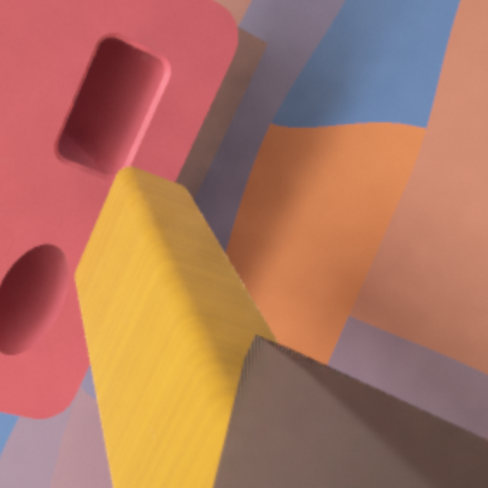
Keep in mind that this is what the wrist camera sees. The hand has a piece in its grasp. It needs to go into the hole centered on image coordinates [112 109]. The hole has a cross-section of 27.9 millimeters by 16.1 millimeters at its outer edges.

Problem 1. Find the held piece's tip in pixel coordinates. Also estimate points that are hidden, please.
(131, 237)
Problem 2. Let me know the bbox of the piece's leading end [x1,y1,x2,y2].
[70, 162, 193, 305]
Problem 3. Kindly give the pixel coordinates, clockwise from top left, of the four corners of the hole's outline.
(106, 32), (171, 64), (119, 180), (54, 155)
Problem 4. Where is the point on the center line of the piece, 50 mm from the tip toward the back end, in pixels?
(176, 362)
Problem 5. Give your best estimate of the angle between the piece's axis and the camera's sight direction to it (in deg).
23.2°
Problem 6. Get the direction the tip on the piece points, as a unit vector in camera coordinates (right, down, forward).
[-0.22, -0.45, 0.87]
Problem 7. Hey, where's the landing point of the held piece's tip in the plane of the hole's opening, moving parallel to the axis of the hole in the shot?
(98, 200)
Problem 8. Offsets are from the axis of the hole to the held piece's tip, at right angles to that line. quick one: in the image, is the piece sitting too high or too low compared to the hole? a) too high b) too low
b
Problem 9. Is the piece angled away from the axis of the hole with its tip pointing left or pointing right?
right
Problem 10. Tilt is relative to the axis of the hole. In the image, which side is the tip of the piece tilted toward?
Right
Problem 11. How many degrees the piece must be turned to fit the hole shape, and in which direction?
2.7° clockwise
